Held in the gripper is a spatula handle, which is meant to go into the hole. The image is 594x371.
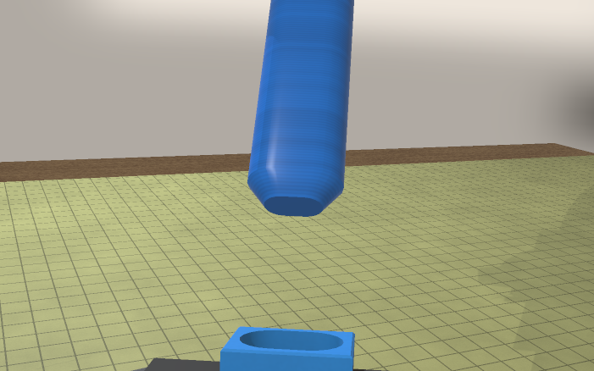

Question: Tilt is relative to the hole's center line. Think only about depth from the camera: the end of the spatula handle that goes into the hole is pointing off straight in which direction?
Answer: Toward the camera
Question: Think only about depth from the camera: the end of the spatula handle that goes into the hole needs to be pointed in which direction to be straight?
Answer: Away from the camera
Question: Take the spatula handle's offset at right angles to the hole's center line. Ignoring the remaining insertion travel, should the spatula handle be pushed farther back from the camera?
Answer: Yes.
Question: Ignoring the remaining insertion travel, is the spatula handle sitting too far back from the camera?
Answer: No.
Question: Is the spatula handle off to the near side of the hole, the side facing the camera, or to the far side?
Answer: near
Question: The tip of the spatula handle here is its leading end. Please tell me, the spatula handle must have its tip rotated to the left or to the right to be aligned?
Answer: To the right.
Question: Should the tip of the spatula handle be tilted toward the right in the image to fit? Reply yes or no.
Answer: yes
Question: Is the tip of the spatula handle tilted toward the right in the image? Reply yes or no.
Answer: no
